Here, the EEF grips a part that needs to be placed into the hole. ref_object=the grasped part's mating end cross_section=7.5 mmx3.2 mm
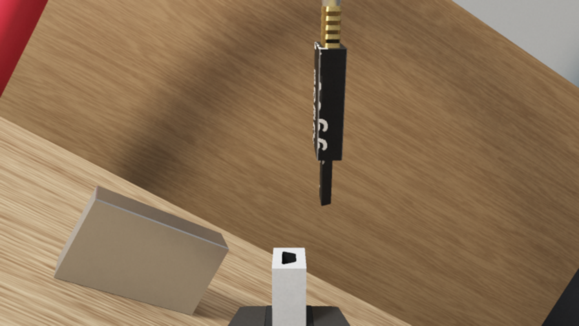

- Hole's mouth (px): (289, 257)
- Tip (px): (325, 200)
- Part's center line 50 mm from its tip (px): (330, 30)
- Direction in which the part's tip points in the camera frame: [0.00, 0.93, 0.37]
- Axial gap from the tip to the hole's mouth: 8 mm
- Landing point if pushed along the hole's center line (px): (324, 224)
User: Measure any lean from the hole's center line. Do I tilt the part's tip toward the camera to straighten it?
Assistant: Yes.
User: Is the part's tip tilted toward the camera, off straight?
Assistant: No.
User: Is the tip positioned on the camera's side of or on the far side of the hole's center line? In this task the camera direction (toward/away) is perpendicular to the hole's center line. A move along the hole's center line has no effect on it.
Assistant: Far side
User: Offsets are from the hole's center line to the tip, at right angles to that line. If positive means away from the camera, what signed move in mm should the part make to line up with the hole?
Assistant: -26 mm
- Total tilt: 10°
